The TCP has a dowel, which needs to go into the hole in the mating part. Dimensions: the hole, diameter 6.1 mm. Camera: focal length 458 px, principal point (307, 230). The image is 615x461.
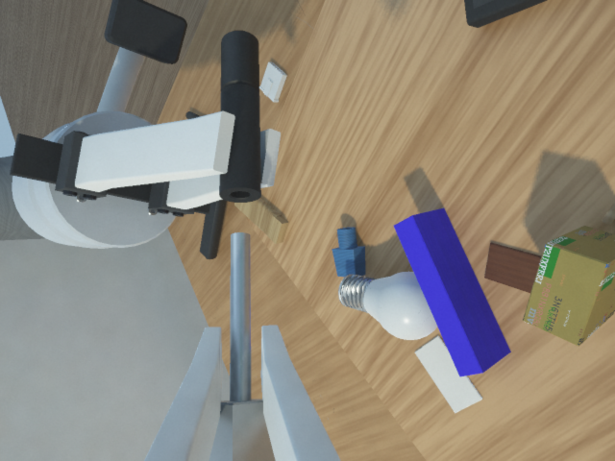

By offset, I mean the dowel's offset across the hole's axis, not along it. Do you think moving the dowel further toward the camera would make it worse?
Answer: No
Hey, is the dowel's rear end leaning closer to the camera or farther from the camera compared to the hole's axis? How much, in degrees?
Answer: Closer, 0.2°
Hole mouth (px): (240, 195)
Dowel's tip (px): (240, 235)
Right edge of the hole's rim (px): (250, 195)
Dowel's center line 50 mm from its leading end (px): (240, 415)
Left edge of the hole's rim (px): (230, 195)
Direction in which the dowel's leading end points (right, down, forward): [-0.04, -0.96, 0.29]
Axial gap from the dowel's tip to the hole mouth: 1.15 cm
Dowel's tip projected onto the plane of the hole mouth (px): (240, 199)
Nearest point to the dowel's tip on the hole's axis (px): (240, 232)
